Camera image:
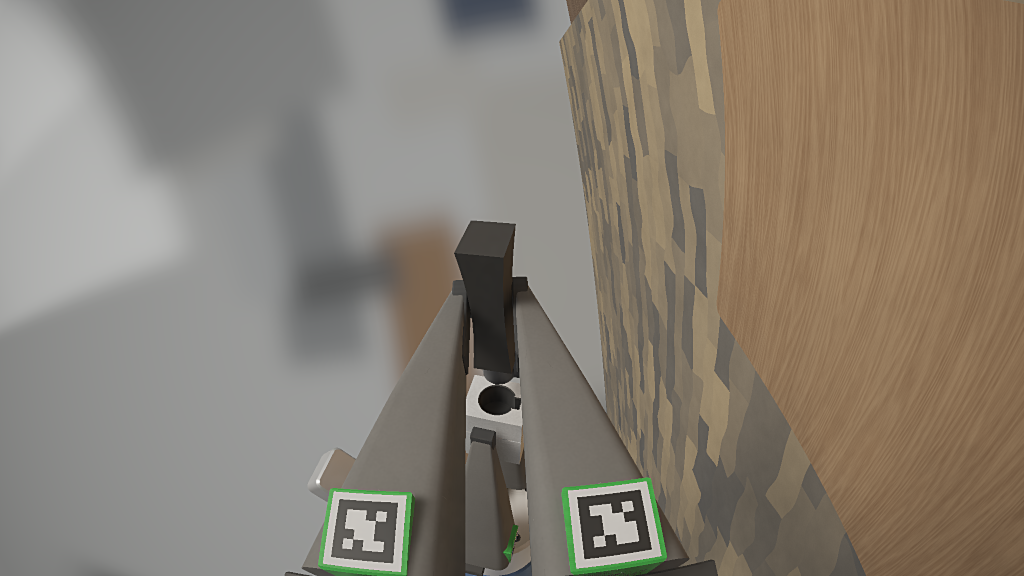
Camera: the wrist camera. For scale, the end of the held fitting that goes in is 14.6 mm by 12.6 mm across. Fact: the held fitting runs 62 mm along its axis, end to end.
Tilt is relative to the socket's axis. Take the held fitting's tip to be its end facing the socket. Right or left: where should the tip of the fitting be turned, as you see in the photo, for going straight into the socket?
left
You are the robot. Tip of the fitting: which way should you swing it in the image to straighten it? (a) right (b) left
b
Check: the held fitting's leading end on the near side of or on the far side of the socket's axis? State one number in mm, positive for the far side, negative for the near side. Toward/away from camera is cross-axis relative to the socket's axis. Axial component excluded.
4.8
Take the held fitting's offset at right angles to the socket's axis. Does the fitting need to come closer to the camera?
Yes.
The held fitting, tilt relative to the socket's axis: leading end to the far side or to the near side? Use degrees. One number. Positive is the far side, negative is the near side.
3
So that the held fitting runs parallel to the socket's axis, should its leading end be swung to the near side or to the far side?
Near side
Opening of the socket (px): (497, 399)
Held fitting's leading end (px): (499, 371)
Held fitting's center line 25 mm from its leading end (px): (495, 327)
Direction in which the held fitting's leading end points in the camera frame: [0.04, 0.74, 0.67]
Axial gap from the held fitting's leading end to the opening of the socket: 11.5 mm
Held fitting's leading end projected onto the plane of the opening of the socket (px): (499, 389)
